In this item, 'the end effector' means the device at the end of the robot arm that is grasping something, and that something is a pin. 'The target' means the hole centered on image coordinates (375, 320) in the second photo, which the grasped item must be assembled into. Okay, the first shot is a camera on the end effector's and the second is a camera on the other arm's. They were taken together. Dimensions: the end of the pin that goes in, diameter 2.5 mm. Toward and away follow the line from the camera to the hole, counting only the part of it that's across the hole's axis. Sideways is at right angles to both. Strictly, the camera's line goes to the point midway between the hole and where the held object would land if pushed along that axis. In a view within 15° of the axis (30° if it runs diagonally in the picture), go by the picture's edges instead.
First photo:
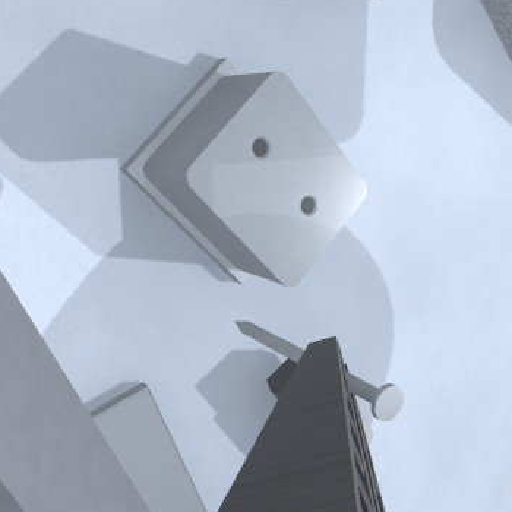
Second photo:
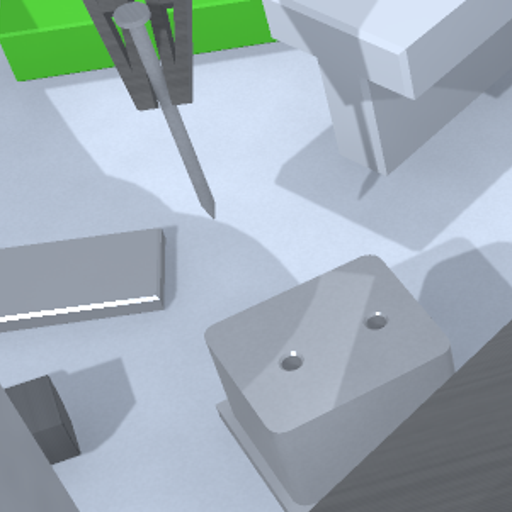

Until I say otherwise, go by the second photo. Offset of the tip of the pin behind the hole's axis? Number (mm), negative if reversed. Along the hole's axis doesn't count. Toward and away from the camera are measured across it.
25.7

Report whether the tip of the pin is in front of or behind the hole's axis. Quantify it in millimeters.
Behind, 25.7 mm

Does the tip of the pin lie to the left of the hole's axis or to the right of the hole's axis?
Left

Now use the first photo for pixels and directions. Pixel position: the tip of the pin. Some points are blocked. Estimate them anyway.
[235, 321]

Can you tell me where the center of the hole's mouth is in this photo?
[261, 147]

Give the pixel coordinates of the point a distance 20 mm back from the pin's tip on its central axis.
[295, 353]

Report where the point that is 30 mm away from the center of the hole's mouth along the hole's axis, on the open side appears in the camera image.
[355, 154]

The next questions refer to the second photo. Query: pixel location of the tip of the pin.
[213, 218]

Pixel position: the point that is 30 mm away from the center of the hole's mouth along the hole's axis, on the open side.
[345, 194]

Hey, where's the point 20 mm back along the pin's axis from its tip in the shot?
[179, 132]

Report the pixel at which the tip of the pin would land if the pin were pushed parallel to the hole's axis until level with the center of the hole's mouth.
[226, 256]

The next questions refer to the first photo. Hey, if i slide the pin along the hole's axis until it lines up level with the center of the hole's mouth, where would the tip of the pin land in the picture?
[212, 310]

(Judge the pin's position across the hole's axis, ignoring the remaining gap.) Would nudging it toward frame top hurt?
No

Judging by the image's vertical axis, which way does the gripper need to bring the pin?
Up
